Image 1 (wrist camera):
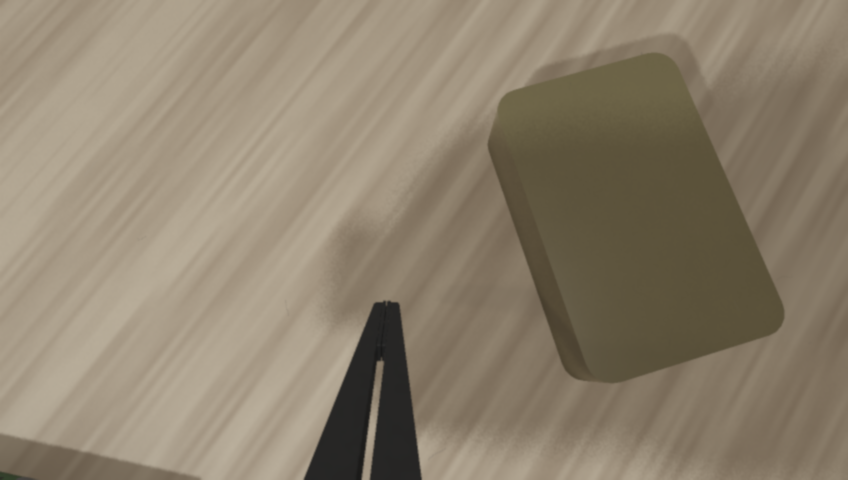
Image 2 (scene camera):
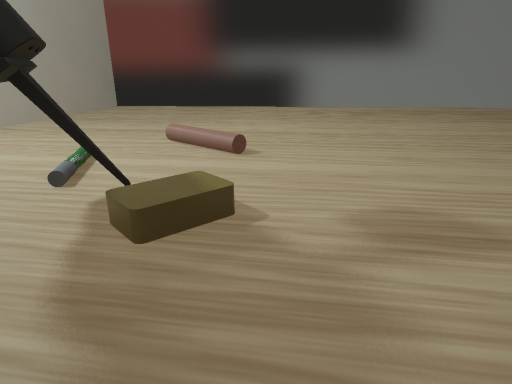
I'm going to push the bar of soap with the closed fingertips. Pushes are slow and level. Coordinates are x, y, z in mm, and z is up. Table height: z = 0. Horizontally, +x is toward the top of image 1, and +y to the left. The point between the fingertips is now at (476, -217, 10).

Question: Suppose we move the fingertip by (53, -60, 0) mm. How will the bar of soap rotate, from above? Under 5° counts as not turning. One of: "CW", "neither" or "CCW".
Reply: CW

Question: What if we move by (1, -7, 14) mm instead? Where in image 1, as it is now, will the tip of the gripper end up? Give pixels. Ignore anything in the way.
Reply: (410, 298)

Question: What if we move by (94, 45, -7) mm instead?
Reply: (254, 21)

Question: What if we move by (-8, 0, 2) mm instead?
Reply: (386, 337)
